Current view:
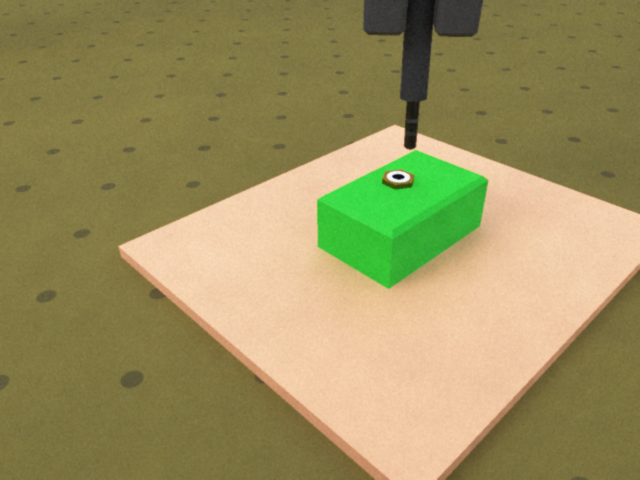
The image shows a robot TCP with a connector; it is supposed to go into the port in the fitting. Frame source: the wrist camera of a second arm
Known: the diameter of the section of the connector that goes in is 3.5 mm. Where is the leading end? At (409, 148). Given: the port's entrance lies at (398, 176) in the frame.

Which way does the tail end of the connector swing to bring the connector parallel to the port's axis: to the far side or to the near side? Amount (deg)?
5° to the near side
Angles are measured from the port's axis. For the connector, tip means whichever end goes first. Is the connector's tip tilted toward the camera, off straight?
Yes.
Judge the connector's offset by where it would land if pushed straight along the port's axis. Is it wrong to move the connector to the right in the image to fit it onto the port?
Yes
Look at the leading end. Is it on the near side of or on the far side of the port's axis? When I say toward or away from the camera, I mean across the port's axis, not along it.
Far side
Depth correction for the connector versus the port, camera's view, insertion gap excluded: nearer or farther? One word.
nearer
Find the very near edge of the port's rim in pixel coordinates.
(398, 180)
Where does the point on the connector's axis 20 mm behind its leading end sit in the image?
(415, 74)
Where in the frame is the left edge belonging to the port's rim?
(391, 176)
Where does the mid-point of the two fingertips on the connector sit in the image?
(417, 26)
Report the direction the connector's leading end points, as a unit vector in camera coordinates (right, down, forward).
[0.01, 0.87, 0.50]
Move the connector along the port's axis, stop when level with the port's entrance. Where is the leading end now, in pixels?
(407, 174)
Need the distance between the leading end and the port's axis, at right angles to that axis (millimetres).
3.1
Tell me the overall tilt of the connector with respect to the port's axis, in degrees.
5
